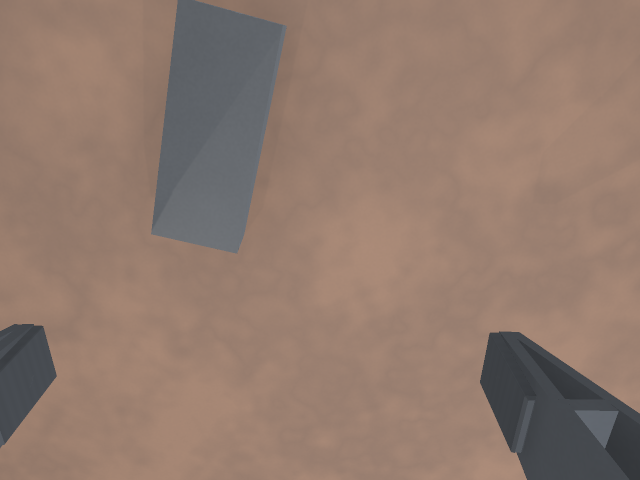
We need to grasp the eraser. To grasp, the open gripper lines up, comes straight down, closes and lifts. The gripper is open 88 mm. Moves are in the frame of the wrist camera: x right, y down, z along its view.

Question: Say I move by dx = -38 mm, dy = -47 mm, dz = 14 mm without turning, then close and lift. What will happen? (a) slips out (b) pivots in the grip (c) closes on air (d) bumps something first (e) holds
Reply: e

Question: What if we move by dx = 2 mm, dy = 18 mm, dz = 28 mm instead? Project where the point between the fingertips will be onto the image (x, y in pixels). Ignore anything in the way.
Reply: [287, 394]
